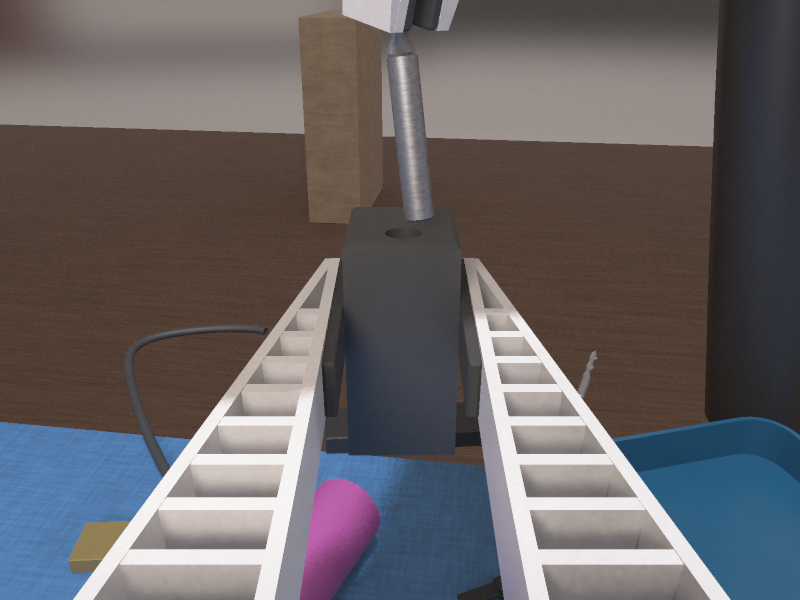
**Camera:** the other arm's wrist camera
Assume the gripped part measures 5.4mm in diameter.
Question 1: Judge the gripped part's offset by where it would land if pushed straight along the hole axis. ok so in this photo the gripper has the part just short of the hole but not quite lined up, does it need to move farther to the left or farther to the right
farther to the left

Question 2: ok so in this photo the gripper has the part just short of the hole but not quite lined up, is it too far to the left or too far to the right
too far to the right

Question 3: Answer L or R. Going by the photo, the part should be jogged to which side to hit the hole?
L

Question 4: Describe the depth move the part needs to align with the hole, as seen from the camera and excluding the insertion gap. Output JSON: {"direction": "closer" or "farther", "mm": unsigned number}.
{"direction": "farther", "mm": 2.7}

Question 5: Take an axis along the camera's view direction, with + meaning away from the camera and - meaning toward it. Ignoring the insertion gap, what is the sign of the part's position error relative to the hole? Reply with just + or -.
-

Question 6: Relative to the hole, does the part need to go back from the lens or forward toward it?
Back from the lens, 2.7 mm.

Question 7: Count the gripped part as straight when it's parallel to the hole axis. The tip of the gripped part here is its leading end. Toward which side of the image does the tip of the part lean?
Right

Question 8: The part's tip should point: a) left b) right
a

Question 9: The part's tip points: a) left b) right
b

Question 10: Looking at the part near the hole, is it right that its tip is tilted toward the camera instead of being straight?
Yes

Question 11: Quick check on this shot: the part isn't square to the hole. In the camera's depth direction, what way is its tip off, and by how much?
Toward the camera, 6°

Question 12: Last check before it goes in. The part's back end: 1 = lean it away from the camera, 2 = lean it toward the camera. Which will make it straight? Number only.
2
